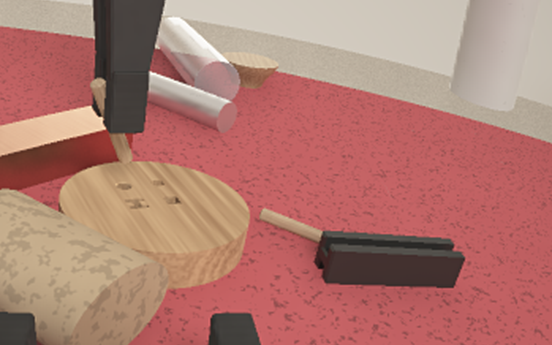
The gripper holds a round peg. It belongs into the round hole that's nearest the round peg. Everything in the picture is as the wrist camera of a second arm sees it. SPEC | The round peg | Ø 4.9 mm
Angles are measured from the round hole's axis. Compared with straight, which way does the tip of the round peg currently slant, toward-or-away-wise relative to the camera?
Away from the camera
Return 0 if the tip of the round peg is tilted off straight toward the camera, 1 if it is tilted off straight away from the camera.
1
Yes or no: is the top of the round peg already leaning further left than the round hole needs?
yes
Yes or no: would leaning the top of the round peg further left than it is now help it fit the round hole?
no
